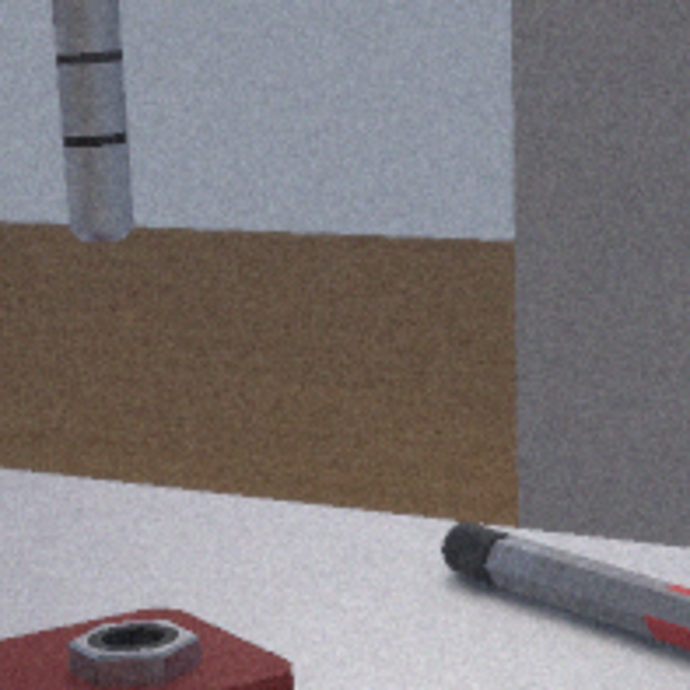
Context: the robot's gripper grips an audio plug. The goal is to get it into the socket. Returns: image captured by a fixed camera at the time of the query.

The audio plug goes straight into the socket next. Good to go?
Yes. It's lined up and straight, so guide it straight in.
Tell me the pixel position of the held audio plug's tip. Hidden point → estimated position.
(102, 238)
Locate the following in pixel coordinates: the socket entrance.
(133, 637)
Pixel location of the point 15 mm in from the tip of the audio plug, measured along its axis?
(90, 78)
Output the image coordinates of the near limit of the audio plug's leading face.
(102, 241)
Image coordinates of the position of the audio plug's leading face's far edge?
(102, 235)
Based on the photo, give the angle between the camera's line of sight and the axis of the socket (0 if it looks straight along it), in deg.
73
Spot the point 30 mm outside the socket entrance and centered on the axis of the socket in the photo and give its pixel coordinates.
(111, 348)
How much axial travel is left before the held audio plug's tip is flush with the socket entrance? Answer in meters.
0.0407 m
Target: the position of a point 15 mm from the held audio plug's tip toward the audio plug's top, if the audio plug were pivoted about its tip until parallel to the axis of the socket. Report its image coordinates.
(90, 78)
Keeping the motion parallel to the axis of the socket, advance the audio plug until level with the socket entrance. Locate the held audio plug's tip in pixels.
(133, 637)
